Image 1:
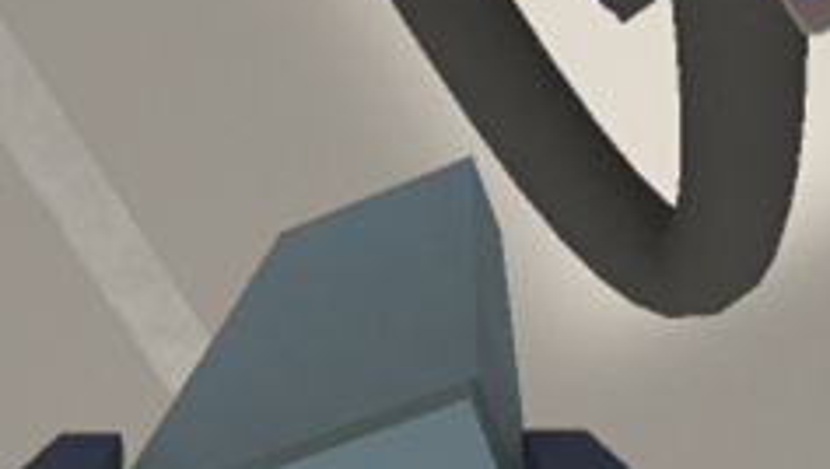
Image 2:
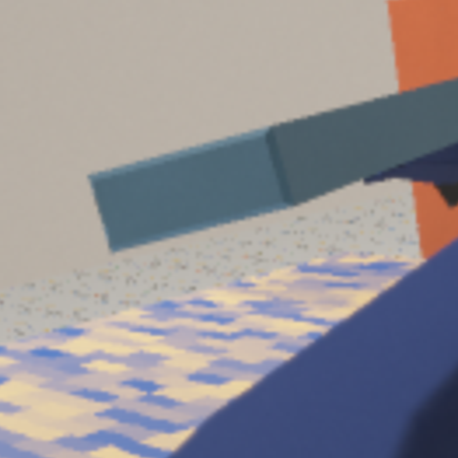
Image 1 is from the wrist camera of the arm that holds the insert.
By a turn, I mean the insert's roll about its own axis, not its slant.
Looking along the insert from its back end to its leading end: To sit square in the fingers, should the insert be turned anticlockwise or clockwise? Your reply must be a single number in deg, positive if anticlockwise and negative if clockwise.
-22

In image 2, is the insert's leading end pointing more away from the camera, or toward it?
toward

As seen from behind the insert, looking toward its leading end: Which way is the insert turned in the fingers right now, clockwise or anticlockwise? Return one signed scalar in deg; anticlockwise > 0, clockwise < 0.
22

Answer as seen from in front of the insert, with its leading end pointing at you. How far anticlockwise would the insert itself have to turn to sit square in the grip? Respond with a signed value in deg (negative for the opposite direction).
22

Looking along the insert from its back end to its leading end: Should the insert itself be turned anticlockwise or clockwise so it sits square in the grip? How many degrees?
clockwise, 22°
